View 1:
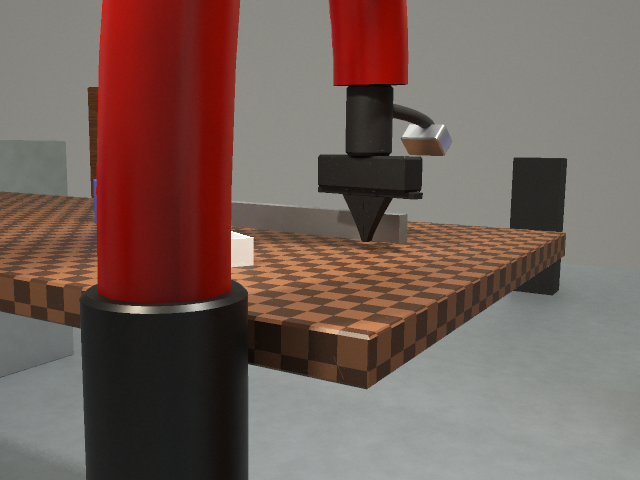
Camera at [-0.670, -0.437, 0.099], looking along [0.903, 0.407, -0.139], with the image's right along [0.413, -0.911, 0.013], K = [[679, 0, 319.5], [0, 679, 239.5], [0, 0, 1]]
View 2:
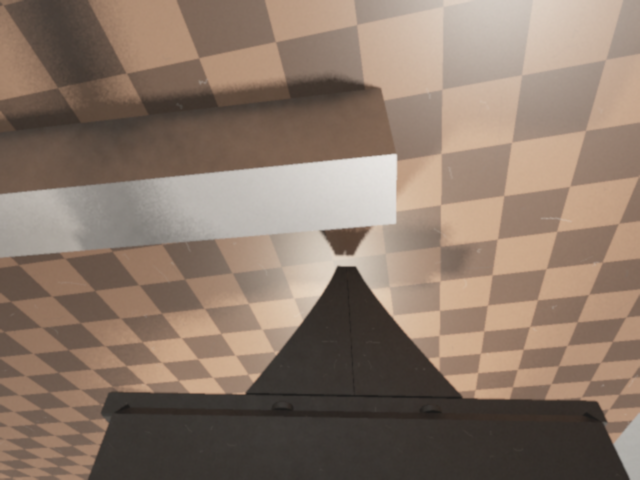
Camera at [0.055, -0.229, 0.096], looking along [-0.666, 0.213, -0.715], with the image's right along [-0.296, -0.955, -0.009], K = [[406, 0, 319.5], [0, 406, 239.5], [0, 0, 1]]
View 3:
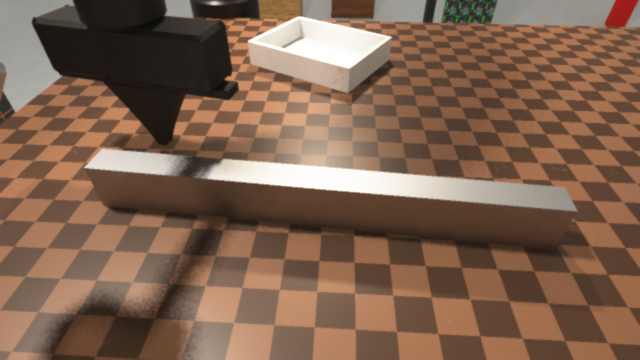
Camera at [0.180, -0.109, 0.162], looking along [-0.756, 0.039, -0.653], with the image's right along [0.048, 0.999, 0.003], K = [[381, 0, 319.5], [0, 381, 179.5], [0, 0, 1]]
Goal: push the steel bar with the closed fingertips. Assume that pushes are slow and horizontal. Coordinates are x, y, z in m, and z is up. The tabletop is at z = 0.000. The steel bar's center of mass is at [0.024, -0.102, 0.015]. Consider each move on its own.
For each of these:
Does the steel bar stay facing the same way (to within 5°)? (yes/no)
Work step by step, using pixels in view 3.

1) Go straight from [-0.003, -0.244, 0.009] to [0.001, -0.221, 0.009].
Center of mass: [318, 197]
Path: [83, 180] to [118, 183]
Looking along the push, its line passes 0.002 m left of the center of mass.
That leaves almost no lever to turn it.
Answer: yes

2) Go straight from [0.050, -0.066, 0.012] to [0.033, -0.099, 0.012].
Center of mass: [318, 197]
Path: [388, 232] to [323, 210]
Looking along the push, its line passes 0.006 m left of the center of mass.
The fingertip meets that side 72° from head-on, so it slides along it, and the force ends up near the center of mass.
Answer: yes

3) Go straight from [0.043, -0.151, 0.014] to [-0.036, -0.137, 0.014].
Center of mass: [318, 197]
Path: [225, 226] to [262, 138]
Looking along the push, its line passes 0.045 m left of the center of mass.
Pushing on the left turns it clockwise.
Answer: no
